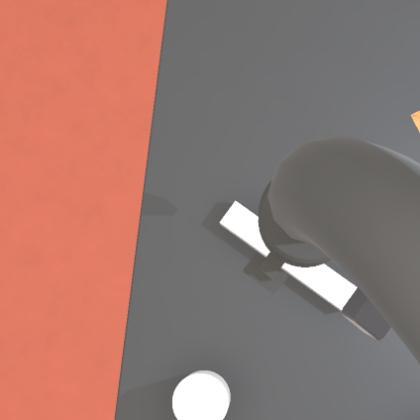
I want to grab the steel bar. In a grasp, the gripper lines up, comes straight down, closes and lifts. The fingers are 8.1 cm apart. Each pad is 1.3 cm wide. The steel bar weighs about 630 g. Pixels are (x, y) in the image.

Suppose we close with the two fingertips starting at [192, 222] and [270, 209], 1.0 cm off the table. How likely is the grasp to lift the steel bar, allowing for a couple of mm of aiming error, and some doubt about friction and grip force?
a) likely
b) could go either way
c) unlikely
c
